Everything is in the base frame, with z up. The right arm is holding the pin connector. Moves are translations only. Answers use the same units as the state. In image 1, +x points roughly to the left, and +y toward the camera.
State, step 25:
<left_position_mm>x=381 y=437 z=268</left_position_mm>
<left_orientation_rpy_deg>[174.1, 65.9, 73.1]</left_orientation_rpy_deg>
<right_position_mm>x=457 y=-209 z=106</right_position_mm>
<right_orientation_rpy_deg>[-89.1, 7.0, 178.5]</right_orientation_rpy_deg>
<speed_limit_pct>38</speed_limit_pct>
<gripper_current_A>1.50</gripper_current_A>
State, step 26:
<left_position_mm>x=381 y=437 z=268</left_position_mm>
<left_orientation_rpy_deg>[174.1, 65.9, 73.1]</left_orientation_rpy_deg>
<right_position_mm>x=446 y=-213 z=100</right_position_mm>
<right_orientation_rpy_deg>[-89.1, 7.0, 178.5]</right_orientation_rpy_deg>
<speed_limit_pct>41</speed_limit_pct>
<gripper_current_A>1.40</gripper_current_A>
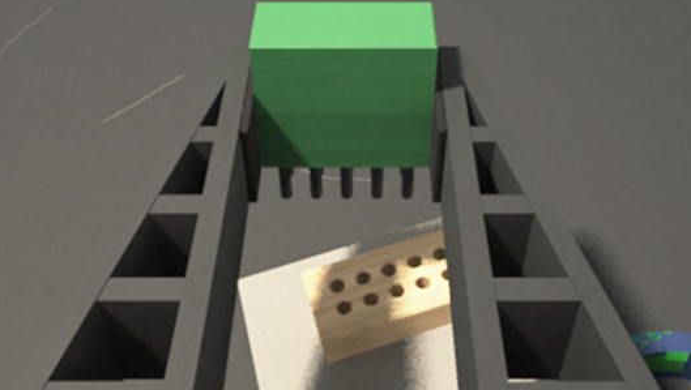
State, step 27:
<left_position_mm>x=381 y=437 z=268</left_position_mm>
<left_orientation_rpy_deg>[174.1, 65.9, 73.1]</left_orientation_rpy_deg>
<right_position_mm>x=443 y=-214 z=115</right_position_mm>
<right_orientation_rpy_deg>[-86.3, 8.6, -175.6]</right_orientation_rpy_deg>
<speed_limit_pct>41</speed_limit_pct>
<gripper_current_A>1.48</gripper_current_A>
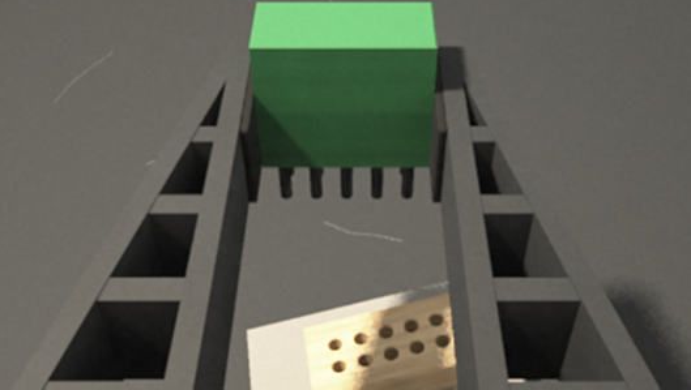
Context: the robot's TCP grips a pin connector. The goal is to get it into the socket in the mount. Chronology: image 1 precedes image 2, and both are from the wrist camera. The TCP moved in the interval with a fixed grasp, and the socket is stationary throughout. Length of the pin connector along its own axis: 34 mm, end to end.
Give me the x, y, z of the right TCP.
x=443 y=-214 z=115
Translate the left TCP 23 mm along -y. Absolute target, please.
x=381 y=414 z=268
